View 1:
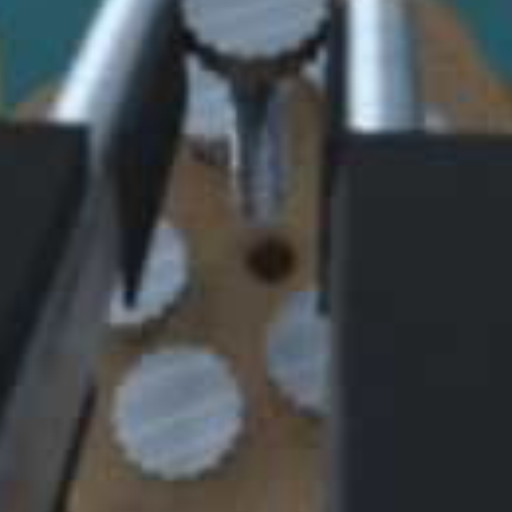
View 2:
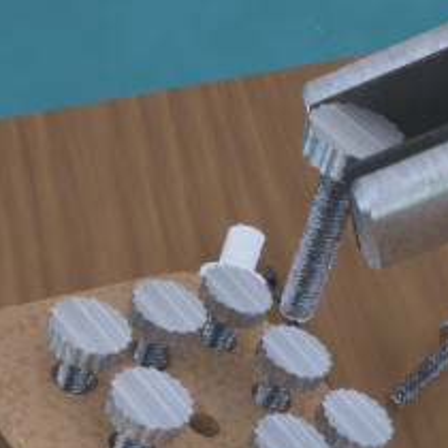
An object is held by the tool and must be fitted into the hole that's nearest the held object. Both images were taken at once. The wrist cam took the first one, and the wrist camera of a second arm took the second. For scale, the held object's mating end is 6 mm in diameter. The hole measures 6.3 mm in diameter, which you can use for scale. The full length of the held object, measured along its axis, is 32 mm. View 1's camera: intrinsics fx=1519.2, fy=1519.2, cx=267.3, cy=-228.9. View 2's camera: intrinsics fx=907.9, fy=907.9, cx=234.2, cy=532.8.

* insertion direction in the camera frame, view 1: [0.03, 0.67, 0.74]
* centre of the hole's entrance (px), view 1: (271, 255)
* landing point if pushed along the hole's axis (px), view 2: (236, 421)
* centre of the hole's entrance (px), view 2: (206, 420)
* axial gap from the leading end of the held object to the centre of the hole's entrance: 28 mm
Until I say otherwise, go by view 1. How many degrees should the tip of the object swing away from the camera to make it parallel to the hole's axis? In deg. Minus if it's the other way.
+9
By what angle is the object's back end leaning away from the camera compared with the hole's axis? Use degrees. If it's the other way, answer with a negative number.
+9
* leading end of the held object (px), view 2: (295, 310)
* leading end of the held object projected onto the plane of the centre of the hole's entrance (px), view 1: (269, 304)
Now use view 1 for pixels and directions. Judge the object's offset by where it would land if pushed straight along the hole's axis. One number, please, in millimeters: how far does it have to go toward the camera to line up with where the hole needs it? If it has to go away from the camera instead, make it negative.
-6 mm
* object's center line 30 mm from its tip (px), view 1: (255, 16)
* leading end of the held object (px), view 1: (261, 201)
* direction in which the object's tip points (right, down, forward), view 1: [0.02, 0.77, 0.63]
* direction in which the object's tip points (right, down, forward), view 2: [-0.21, 0.58, 0.78]
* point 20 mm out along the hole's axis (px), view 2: (244, 341)
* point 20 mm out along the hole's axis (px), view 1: (265, 180)
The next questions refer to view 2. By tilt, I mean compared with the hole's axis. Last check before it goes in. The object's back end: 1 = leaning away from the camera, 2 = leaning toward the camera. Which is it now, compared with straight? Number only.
2
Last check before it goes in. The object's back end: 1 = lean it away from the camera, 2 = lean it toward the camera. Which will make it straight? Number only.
1
